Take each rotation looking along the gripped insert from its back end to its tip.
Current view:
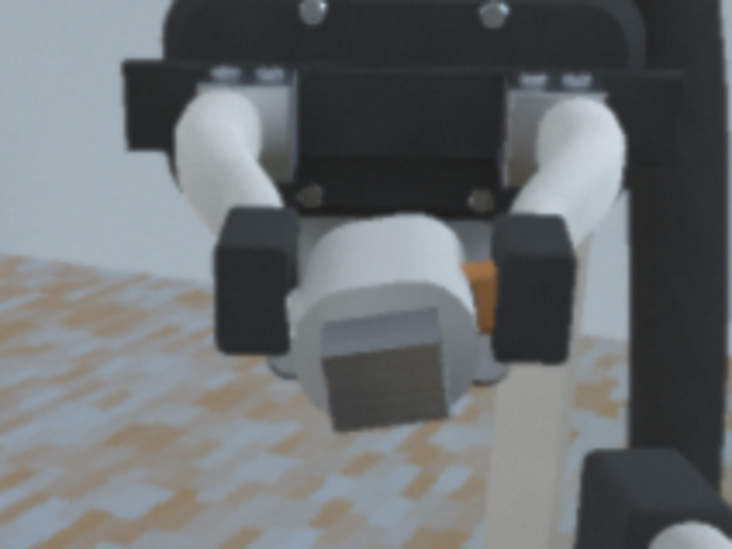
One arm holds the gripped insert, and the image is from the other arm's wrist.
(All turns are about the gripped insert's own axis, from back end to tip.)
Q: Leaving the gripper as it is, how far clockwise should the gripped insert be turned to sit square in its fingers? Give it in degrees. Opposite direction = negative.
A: -10
